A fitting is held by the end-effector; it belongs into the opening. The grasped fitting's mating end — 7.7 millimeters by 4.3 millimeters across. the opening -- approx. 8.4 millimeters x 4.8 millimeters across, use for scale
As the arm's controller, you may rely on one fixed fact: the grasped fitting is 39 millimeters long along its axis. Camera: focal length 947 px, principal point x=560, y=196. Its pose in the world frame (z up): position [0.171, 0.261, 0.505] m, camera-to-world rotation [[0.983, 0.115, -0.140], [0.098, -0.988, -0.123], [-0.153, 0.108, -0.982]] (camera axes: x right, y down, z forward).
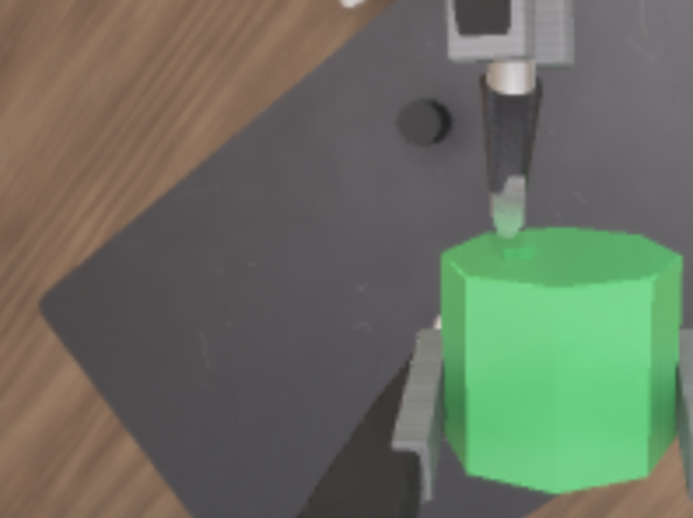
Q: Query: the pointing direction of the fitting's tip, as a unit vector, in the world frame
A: [-0.01, -0.96, -0.29]

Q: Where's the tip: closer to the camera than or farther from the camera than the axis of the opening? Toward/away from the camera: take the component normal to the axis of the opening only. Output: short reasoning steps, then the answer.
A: Tip at x=505, y=233, opening at x=517, y=253
Gap along the axis ≈ 4.3 mm
Pushed straight in, it lands at x=505, y=260
Its miss has a component of 7.4 px closer to the camera
Scale that way ≈ 1.67 px/mm
Offset = 7.4 / 1.67 = 4.4 mm
Final answer: Closer

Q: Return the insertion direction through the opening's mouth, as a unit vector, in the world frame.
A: [0.08, -0.99, -0.08]

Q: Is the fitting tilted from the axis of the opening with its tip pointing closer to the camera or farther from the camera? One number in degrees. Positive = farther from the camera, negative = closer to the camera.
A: 13

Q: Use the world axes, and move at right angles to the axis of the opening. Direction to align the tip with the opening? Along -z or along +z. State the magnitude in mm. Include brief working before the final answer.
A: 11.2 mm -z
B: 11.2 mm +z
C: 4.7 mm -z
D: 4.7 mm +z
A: Move right ≈ 1.9 mm, along [0.97, 0.10, -0.20]
Move farther from the camera ≈ 4.4 mm, along [-0.21, 0.07, -0.98]
z: 1.9 × -0.2 + 4.4 × -0.98 = -4.7 mm
Final answer: C

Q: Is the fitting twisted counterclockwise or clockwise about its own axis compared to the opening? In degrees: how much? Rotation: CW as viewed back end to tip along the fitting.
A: Unclear from this view: somewhere between 14° clockwise and 18° counterclockwise. A closer look or another angle would help.

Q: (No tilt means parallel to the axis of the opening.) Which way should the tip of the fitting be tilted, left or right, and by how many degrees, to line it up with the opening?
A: Right, 2 degrees

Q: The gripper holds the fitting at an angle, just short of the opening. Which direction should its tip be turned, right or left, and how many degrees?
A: Right, 2 degrees

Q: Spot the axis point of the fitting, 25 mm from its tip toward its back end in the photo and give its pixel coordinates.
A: x=511, y=73

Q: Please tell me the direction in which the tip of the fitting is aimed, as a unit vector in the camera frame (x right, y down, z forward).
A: [-0.06, 0.91, 0.41]

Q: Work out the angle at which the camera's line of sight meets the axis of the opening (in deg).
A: 75°
